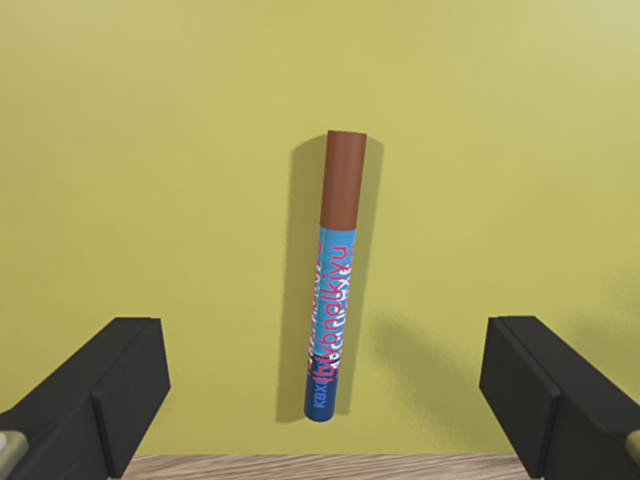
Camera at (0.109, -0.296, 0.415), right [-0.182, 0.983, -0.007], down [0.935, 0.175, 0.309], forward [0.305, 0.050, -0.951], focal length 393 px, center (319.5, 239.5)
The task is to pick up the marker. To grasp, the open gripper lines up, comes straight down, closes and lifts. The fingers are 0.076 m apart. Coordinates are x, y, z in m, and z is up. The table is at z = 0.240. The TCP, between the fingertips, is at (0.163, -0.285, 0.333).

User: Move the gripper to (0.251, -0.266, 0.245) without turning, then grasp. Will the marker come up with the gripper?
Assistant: Yes.
